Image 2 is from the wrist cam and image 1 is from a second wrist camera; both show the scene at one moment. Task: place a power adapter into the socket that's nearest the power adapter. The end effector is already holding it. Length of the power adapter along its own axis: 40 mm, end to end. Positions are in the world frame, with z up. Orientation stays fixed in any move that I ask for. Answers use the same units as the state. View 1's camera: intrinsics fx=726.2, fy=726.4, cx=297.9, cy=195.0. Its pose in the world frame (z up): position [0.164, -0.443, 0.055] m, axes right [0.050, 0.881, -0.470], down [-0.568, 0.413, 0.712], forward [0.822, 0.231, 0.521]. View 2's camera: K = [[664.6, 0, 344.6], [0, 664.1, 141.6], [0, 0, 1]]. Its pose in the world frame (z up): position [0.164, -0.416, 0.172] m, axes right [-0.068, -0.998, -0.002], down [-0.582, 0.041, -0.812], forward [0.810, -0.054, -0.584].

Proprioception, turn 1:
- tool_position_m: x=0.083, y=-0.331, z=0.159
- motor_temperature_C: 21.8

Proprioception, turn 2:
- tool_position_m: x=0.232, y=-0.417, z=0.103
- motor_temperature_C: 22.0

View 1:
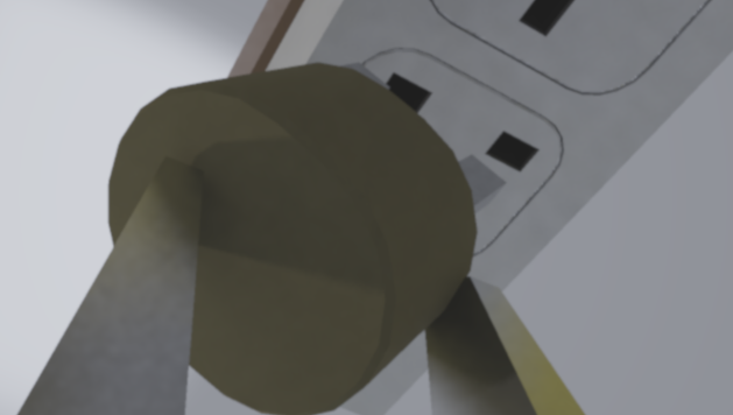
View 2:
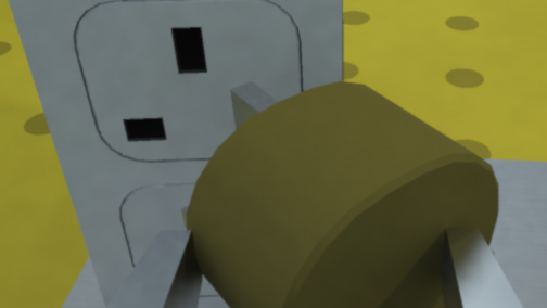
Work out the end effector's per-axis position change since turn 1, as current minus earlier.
x=0.149, y=-0.086, z=-0.056

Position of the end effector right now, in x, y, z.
x=0.232, y=-0.417, z=0.103

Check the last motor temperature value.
22.0 C

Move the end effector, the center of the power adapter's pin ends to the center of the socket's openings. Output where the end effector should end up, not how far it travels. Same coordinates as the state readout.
x=0.247, y=-0.407, z=0.105
